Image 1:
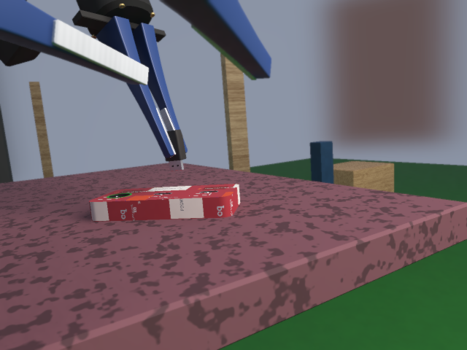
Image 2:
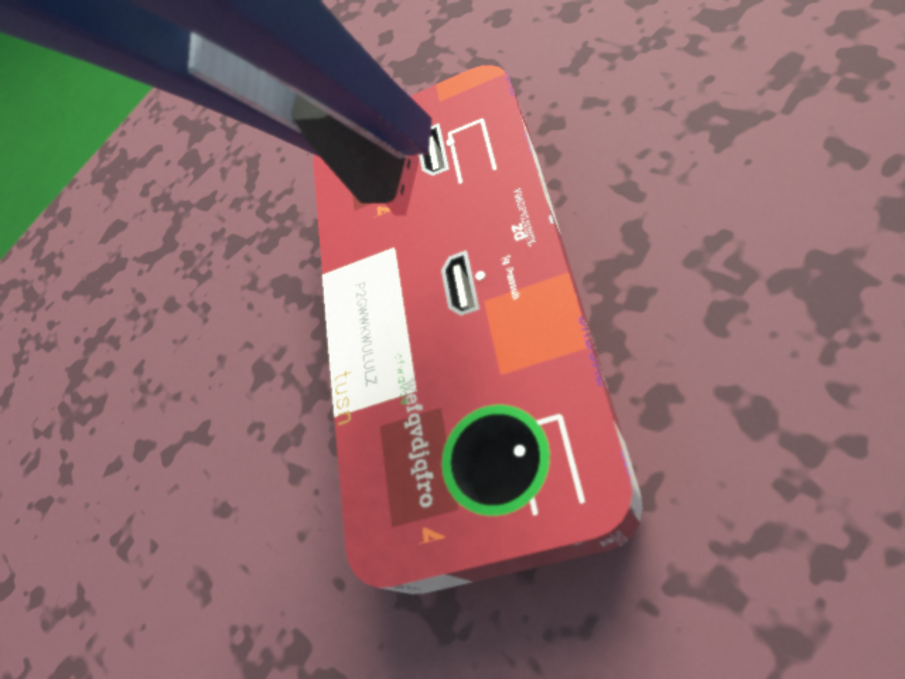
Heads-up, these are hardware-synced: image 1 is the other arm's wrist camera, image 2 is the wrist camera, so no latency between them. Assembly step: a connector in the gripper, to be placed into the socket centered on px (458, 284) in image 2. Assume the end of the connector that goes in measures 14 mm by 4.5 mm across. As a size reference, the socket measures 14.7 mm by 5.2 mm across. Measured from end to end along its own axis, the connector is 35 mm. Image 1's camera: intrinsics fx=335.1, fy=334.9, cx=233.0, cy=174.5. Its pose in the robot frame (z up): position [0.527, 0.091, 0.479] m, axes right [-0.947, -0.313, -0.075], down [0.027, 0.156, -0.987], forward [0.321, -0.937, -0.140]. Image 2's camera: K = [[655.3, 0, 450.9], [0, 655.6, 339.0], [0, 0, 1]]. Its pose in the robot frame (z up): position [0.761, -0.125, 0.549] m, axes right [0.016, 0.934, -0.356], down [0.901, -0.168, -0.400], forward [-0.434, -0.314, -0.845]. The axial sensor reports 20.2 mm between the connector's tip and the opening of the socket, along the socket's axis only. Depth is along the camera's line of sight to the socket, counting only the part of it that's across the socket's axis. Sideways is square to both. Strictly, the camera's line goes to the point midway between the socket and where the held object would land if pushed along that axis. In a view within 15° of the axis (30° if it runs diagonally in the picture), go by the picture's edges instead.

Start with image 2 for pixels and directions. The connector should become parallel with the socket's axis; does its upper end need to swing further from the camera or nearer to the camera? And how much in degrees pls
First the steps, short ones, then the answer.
If it were straight, the connector would be seen about 45° from end-on
It's seen about 41° from end-on
Its upper end leans 45 - 41 = 4° nearer to the camera, so its tip points further from the camera
Answer: 4° further

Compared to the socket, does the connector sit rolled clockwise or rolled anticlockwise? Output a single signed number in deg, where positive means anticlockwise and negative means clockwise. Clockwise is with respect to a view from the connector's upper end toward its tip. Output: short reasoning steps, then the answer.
Across its tip, its midline runs from (394, 188) to (413, 187)
Matched to the socket, that would run from (394, 191) to (413, 184)
So it's rolled about 23° clockwise
Answer: -23

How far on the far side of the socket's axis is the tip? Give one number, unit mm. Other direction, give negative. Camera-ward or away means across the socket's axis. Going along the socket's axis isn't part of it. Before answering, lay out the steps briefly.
Image 2: tip at (404, 187), socket at (458, 284)
Image 1: tip at (177, 170), socket at (163, 193)
Let g be the gap along the axis, d the offset away from image 2's camera, and s the offset to the right in image 2
s ≈ 2.5 mm
In image 2 it looks 23.8 mm out along the axis: 0.58 g + 0.81 d - 0.01 s = 23.8
In image 1 it looks 19.3 mm out along the axis: 0.98 g - 0.01 d - 0.17 s = 19.3
Solving: g = 20.3 mm, d = 14.9 mm
Answer: +14.9

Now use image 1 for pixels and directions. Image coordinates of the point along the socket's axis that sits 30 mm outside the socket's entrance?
(159, 160)

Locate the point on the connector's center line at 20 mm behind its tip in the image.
(173, 147)

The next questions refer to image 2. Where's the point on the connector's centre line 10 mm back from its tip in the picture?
(384, 161)

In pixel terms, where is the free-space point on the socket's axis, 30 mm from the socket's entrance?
(404, 210)

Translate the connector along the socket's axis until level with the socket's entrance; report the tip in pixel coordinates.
(438, 237)

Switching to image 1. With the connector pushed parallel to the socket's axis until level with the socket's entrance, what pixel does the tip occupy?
(180, 192)

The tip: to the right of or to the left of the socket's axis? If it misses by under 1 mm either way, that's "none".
Right
